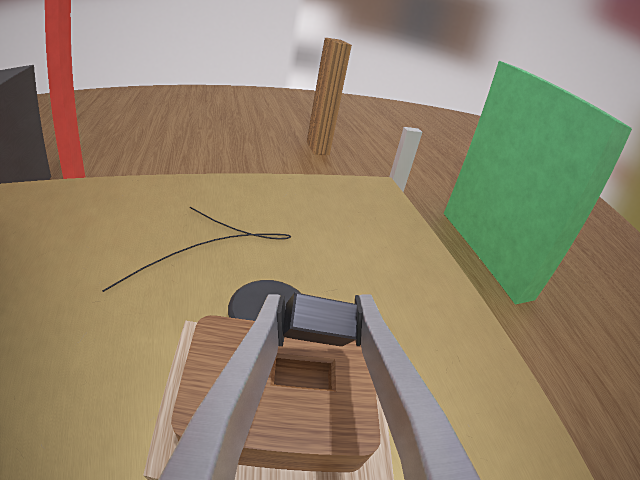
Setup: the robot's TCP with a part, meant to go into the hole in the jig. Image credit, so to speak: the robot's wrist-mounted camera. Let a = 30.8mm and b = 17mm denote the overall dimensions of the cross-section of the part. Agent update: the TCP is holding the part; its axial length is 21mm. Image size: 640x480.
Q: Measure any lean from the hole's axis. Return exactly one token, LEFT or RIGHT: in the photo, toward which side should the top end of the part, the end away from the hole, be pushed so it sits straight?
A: LEFT

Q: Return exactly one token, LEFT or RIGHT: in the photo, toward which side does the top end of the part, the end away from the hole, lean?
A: RIGHT

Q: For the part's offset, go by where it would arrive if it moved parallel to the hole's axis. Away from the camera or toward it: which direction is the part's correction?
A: Toward the camera.

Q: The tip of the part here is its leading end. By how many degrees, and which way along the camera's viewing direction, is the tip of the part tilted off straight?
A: 23° away from the camera
